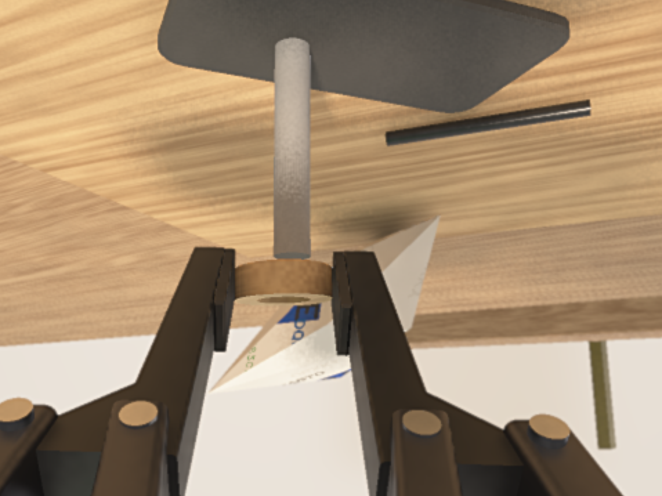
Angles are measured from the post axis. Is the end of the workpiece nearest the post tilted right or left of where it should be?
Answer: left
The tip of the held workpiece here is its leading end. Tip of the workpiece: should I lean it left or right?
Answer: Right.
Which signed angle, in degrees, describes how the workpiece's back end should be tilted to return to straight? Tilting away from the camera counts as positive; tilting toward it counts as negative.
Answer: -1.7°
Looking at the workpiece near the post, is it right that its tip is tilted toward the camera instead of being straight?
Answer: Yes
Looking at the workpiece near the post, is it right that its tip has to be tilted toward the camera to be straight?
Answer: No
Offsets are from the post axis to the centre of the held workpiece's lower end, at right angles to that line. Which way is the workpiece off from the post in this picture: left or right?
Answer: left
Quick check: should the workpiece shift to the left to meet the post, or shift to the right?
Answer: It should shift to the right.
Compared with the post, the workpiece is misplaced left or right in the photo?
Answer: Left
